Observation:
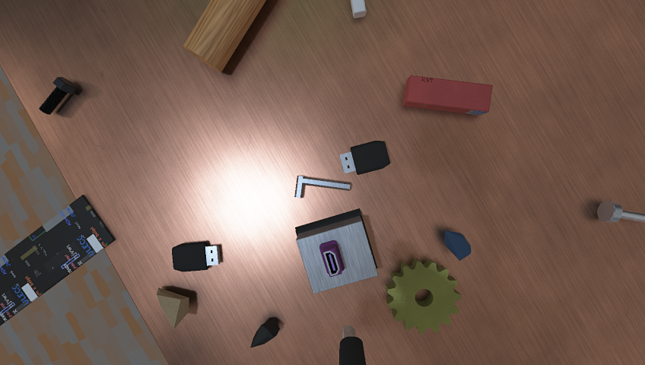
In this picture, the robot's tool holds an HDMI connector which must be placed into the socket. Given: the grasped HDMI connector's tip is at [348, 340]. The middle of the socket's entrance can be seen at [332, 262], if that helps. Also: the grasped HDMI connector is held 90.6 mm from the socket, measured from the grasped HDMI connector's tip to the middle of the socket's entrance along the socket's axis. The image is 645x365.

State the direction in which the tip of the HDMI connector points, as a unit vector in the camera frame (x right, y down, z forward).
[0.00, -0.30, 0.95]

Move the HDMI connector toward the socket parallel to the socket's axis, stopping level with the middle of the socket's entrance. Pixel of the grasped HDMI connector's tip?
[340, 259]

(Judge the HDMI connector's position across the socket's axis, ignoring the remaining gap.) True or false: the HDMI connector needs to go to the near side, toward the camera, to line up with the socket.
False

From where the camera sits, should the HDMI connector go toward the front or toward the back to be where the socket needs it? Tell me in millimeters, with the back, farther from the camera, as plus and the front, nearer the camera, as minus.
+2 mm

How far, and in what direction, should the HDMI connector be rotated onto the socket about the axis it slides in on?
17 degrees counterclockwise

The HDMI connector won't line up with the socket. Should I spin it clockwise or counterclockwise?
Spin it 17° counterclockwise.

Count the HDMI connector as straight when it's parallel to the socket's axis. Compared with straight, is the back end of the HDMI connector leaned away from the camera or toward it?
Away from the camera

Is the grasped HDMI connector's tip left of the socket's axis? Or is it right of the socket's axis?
right
